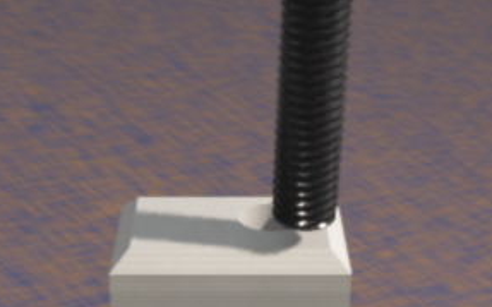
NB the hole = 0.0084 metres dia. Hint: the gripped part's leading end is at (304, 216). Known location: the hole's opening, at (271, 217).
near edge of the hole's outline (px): (270, 231)
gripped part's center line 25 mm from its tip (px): (315, 13)
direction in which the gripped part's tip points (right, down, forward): [-0.02, 0.83, 0.55]
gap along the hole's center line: 3.2 mm
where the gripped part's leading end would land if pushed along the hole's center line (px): (303, 240)
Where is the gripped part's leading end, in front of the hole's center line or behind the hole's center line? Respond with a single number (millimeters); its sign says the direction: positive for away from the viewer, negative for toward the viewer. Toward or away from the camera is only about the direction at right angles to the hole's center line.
-6.7
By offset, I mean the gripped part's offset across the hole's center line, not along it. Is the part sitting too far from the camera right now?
No
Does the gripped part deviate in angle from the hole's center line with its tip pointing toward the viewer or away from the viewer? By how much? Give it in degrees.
away, 4.6°
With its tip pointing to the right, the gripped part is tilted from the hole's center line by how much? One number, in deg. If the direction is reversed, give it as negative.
-1.2
